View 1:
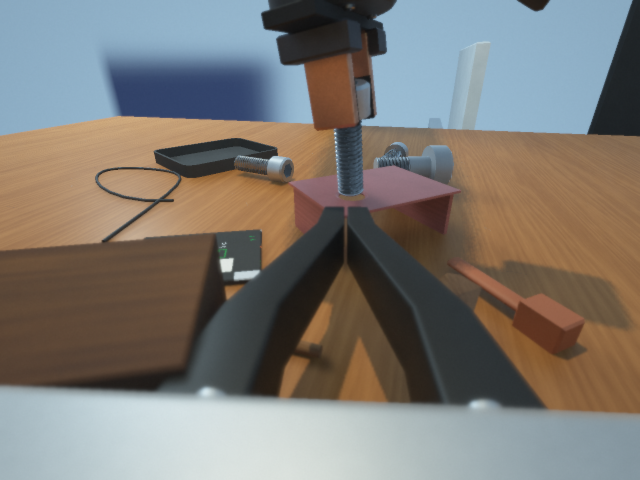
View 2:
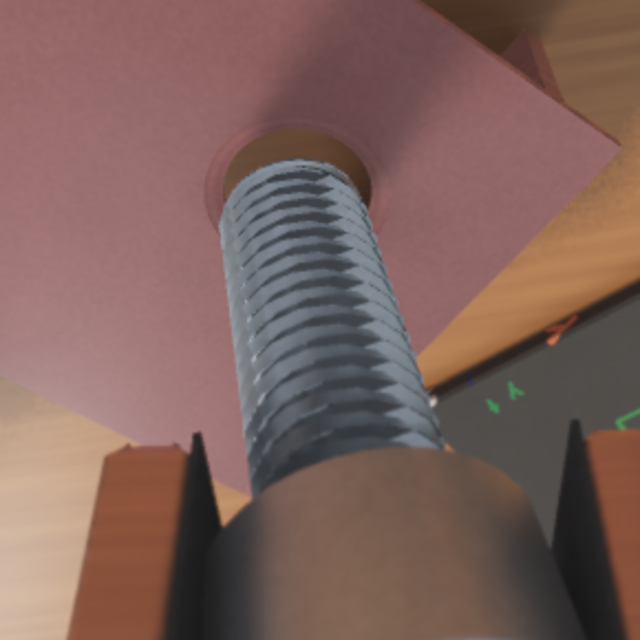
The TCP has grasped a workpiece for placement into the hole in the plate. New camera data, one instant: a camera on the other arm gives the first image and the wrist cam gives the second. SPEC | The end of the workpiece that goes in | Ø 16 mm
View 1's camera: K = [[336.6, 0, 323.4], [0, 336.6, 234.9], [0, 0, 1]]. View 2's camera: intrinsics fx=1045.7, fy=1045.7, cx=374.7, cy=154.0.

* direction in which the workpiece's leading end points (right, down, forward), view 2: [-0.19, -0.50, 0.84]
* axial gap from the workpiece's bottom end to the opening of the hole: 2.4 mm

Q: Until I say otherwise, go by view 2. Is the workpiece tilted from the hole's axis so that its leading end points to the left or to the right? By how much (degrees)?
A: 10.1° left
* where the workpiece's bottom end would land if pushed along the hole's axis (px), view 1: (350, 194)
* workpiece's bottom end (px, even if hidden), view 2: (292, 217)

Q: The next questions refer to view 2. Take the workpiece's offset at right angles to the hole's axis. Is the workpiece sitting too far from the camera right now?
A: Yes

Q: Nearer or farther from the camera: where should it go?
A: nearer
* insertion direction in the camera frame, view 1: [0.00, 0.89, 0.45]
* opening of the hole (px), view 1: (351, 194)
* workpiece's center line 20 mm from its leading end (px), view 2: (319, 337)
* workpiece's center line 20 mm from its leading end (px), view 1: (349, 160)
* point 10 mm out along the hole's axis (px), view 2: (292, 250)
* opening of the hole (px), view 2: (297, 197)
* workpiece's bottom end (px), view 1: (350, 190)
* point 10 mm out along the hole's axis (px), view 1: (352, 179)
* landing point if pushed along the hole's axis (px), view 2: (293, 205)

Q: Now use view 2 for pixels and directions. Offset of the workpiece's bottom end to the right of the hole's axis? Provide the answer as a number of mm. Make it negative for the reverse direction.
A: -0.3

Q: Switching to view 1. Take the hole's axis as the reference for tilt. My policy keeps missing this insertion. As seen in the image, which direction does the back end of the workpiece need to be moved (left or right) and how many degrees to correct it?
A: Right, 4.3 degrees

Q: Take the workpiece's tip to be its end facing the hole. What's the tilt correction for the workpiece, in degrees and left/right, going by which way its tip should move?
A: 4.3° left
